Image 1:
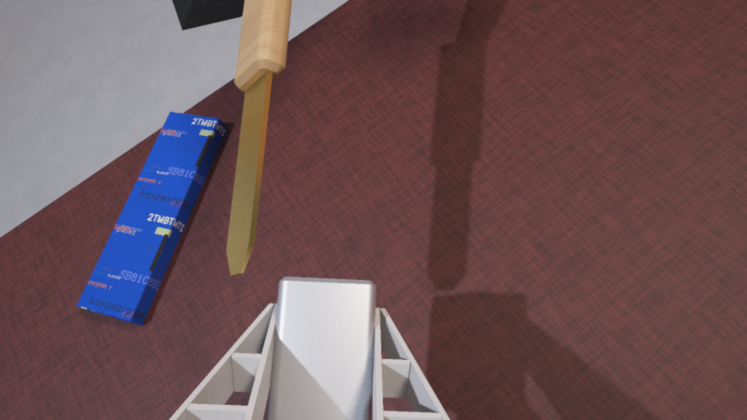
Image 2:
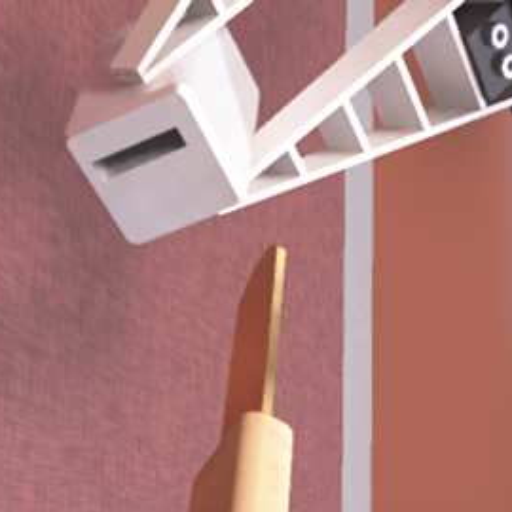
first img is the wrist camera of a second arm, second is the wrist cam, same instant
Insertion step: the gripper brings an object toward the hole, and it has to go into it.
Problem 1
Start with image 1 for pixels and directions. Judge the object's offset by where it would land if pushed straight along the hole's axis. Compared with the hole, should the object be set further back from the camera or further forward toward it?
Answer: Further back

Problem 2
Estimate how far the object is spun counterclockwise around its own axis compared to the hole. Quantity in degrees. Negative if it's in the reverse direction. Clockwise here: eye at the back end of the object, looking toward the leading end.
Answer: +34.3

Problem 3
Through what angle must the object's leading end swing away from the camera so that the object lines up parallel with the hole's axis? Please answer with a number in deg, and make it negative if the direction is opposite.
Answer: +0.1

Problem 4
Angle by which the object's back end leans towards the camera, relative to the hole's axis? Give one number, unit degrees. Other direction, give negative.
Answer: -0.1

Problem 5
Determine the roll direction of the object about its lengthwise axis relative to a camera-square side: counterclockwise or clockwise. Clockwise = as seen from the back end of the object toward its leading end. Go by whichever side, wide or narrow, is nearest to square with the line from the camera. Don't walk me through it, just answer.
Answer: Counterclockwise
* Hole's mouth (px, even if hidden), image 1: [343, 285]
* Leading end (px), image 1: [236, 274]
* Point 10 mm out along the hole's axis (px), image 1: [345, 254]
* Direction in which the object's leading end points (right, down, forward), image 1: [-0.04, 0.96, -0.27]
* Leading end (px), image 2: [263, 257]
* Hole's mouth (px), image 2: [139, 154]
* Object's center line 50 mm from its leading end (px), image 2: [247, 406]
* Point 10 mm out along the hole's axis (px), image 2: [132, 179]
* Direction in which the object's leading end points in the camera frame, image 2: [0.01, -0.68, 0.74]
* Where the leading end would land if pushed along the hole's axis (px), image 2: [263, 256]
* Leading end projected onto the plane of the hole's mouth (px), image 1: [236, 275]
